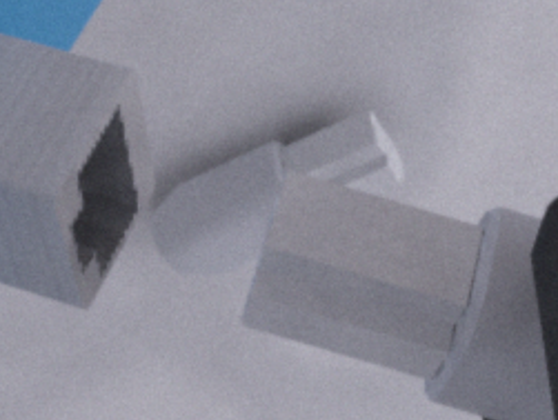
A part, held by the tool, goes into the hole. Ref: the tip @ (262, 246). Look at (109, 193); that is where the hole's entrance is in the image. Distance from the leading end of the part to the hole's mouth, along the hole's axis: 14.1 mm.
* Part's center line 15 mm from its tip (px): (455, 303)
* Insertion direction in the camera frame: [-0.93, -0.30, 0.22]
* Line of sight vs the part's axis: 89 deg
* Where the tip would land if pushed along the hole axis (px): (91, 195)
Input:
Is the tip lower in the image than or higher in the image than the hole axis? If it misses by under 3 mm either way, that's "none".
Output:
none
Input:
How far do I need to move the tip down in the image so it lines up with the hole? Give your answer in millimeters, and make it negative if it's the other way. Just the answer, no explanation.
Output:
-0.6
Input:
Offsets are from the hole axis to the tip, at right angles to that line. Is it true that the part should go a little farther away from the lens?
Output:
Yes
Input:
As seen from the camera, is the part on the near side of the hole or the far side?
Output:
near
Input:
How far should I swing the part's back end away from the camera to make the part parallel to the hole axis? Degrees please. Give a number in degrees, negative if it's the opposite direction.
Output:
-14
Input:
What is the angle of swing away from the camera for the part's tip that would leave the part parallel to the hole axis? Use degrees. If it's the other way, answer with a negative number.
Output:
14
